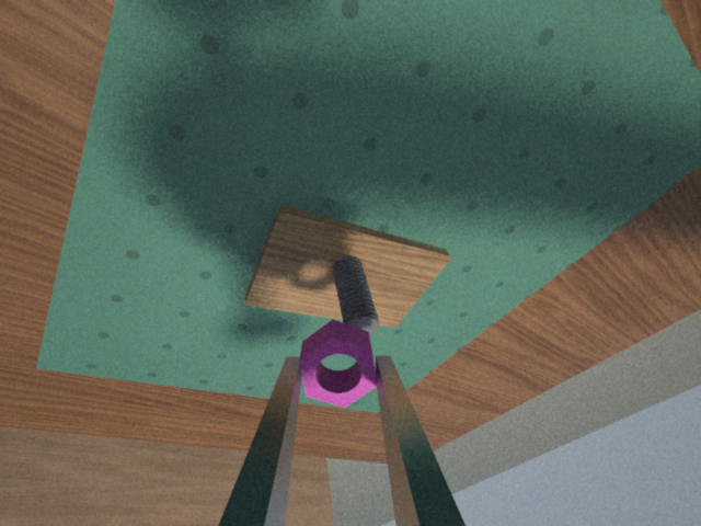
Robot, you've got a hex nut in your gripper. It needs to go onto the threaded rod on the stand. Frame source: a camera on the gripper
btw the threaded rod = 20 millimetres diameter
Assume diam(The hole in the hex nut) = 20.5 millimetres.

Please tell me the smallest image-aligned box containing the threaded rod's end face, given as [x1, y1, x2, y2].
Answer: [346, 318, 378, 339]
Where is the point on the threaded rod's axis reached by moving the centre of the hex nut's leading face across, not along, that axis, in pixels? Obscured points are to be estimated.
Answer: [369, 355]
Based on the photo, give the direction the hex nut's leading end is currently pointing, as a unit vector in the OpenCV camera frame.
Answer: [-0.04, -0.31, 0.95]
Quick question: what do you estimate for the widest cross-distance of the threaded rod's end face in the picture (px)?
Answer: 33 px
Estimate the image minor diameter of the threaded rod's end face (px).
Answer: 19 px
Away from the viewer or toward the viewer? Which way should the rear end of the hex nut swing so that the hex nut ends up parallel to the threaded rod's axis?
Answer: Away
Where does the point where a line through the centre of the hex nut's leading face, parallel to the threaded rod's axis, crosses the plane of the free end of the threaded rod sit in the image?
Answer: [333, 325]
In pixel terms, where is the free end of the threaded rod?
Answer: [362, 329]
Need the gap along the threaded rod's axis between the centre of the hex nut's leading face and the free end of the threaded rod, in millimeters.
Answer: 16.4 mm
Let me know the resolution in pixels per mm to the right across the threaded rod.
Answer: 1.8
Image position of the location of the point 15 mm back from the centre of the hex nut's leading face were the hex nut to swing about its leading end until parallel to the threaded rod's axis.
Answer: [343, 380]
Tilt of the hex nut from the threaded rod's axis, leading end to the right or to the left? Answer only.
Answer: Right
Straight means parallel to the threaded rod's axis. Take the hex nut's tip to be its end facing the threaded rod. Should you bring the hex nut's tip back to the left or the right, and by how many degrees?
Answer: The left, 4°
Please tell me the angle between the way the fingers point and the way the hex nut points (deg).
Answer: 0 degrees
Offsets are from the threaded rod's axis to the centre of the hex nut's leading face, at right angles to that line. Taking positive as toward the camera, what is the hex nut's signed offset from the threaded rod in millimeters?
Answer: +9.0 mm
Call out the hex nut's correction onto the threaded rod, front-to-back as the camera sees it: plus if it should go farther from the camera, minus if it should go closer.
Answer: +9.0 mm
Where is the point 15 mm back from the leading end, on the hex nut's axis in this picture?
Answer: [338, 371]
